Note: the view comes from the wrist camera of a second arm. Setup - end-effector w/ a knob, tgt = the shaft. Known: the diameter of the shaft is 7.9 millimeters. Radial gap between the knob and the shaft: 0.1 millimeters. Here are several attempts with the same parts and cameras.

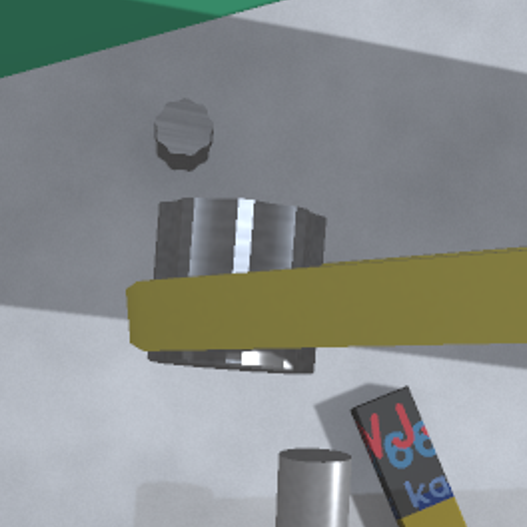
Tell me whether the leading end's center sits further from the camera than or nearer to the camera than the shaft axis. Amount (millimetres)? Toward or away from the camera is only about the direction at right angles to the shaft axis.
further, 3 mm

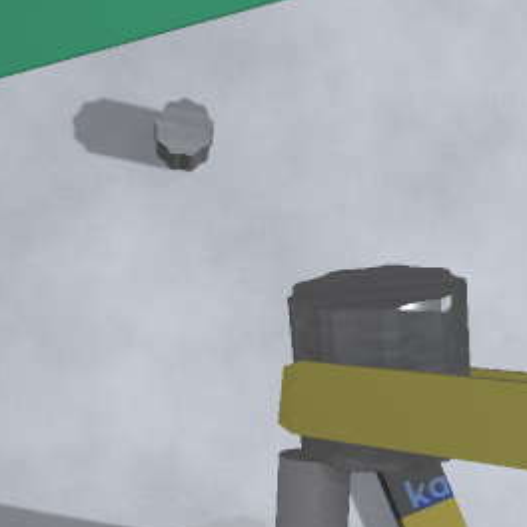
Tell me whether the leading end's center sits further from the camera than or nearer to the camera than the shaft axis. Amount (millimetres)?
nearer, 2 mm

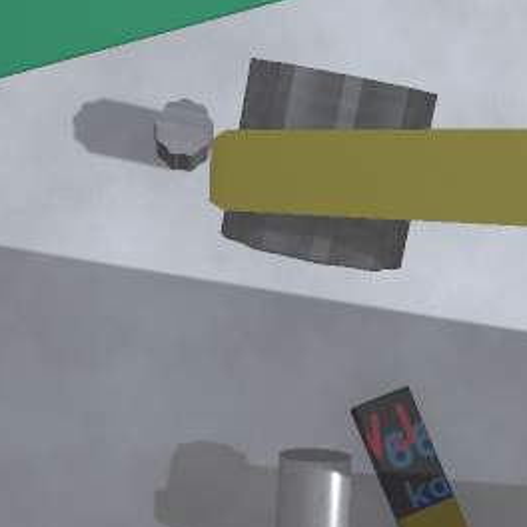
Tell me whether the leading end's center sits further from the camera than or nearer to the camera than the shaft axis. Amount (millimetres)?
nearer, 7 mm

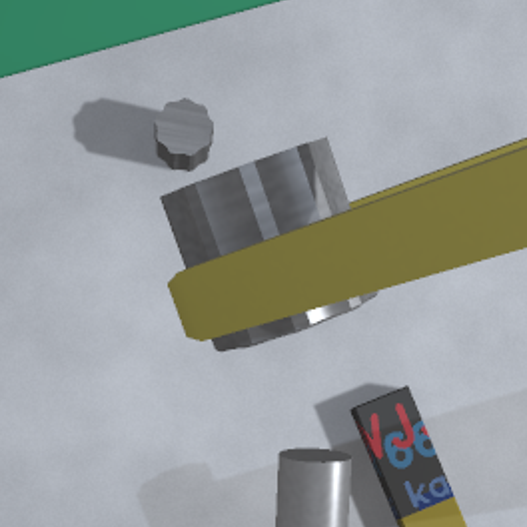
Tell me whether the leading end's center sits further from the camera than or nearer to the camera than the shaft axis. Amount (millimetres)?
nearer, 1 mm

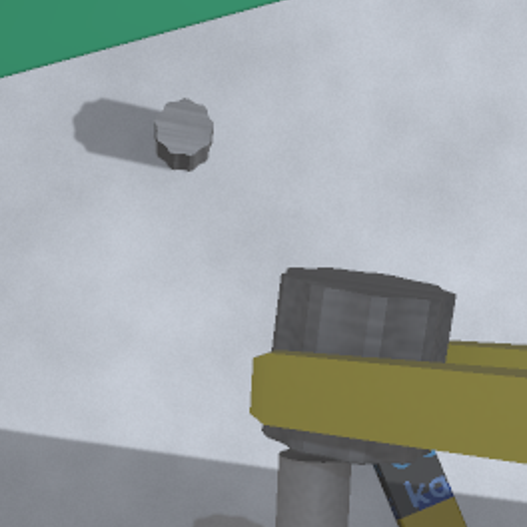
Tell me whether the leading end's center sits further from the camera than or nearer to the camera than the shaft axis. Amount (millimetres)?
nearer, 1 mm
